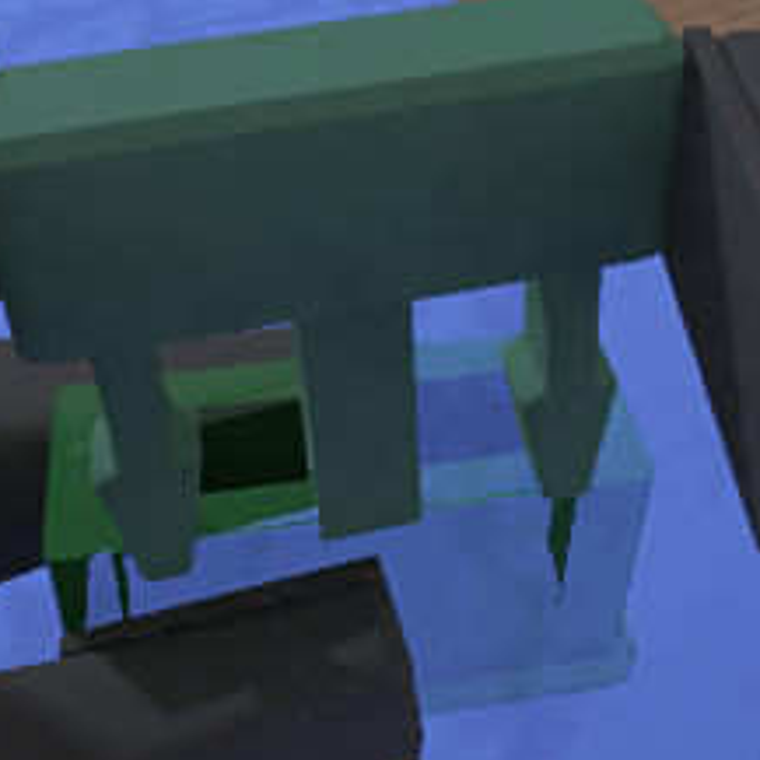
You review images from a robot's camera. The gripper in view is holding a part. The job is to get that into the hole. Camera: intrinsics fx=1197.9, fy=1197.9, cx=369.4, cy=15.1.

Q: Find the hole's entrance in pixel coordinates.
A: (345, 431)
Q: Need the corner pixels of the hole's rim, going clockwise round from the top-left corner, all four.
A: (101, 419), (564, 362), (594, 442), (98, 508)
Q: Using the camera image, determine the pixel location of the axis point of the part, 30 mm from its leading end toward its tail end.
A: (333, 117)
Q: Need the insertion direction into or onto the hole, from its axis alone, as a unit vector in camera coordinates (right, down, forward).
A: [-0.01, 0.84, 0.54]
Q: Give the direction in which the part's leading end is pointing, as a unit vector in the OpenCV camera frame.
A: [0.05, 0.86, 0.50]
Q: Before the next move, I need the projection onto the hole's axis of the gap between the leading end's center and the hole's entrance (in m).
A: 0.0010 m
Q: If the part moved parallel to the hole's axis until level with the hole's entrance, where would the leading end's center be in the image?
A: (364, 510)
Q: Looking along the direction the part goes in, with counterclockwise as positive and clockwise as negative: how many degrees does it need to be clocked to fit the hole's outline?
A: -2°
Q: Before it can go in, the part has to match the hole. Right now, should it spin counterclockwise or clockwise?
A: clockwise
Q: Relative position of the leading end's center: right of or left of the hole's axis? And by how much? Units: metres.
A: right, 0.0013 m
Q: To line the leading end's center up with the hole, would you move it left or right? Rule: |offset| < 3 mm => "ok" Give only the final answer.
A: ok
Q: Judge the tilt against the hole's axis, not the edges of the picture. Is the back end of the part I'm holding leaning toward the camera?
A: No.
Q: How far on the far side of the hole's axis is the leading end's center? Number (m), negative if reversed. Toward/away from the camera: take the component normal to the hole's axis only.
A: -0.0062
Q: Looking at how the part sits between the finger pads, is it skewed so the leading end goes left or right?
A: right
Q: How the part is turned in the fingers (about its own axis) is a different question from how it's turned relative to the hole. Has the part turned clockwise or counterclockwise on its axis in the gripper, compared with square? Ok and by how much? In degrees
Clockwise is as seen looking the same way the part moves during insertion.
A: counterclockwise, 9°
